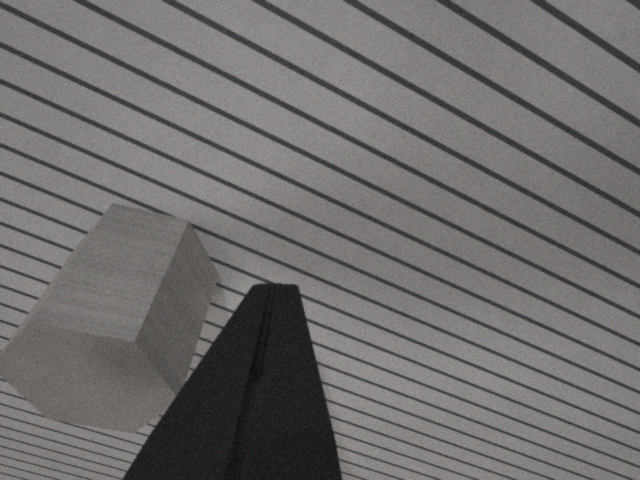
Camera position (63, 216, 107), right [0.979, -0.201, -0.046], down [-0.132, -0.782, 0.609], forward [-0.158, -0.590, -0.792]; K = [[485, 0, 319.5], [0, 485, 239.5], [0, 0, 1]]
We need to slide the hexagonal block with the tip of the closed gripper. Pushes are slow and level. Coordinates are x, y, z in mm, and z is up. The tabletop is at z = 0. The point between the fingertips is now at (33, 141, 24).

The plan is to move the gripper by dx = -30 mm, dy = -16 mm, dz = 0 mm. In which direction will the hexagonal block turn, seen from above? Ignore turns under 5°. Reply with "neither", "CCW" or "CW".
CW
